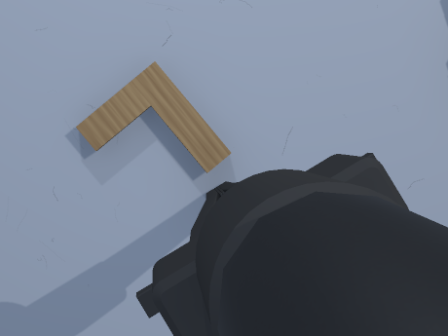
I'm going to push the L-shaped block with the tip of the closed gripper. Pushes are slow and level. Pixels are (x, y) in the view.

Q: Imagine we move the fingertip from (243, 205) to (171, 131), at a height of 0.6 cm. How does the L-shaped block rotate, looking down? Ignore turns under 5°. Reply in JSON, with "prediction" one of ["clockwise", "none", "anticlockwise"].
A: {"prediction": "none"}
